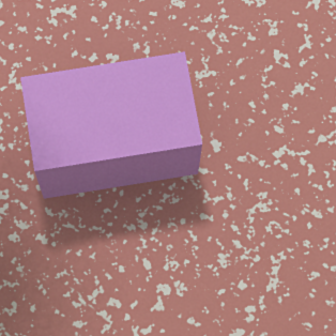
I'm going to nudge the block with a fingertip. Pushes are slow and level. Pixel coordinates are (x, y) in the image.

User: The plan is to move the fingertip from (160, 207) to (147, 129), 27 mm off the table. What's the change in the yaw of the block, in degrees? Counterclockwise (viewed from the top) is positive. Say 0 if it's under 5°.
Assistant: 28
